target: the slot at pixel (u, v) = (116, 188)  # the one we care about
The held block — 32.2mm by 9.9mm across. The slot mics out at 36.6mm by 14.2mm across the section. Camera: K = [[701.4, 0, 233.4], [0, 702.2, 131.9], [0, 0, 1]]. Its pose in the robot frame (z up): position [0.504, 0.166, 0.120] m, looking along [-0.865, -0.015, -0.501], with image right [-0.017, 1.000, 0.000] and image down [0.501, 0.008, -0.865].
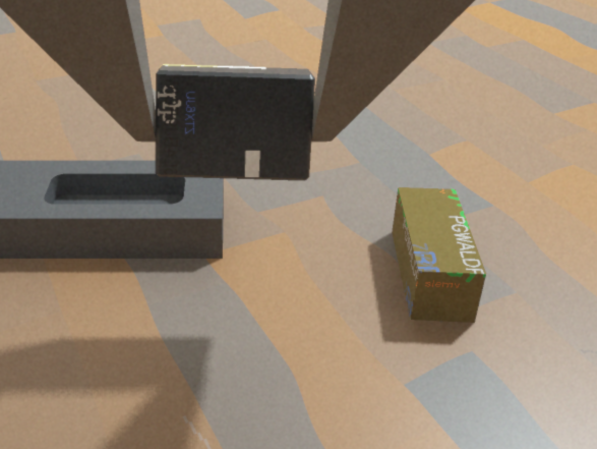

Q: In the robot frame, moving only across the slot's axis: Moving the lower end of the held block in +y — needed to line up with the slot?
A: no
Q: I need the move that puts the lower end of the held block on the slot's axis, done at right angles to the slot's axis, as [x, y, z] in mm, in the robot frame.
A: [-28.4, -31.5, 0.0]
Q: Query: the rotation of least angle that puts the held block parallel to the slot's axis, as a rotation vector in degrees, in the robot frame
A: [2, 16, 0]
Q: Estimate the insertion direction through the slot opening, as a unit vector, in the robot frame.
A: [0.00, 0.00, -1.00]
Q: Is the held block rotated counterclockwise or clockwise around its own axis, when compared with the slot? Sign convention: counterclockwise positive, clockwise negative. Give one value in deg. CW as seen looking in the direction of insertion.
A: 0
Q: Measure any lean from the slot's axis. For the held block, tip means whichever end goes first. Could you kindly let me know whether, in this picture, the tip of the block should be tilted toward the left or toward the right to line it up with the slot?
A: The tip should be tilted toward the right.
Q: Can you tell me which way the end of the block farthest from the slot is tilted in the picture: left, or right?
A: Right
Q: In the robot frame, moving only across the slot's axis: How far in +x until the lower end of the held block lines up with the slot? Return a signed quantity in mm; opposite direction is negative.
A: -28.4
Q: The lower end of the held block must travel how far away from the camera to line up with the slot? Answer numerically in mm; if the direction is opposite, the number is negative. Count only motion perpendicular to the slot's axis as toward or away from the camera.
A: +32.2
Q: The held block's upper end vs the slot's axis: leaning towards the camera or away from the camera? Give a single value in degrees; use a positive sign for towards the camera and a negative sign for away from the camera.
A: -16
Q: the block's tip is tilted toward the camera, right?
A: yes
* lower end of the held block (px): (232, 172)
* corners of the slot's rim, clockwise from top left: (53, 173), (186, 173), (183, 204), (41, 204)
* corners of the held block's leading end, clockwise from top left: (162, 165), (302, 169), (306, 181), (158, 176)
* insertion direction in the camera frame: [0.00, 0.87, 0.50]
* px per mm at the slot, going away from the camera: 2.1
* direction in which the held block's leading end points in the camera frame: [-0.03, 0.97, 0.24]
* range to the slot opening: 19.0 cm
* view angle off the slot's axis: 56°
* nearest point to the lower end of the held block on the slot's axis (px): (108, 108)
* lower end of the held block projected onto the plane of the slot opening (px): (232, 259)
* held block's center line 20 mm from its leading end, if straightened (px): (232, 88)
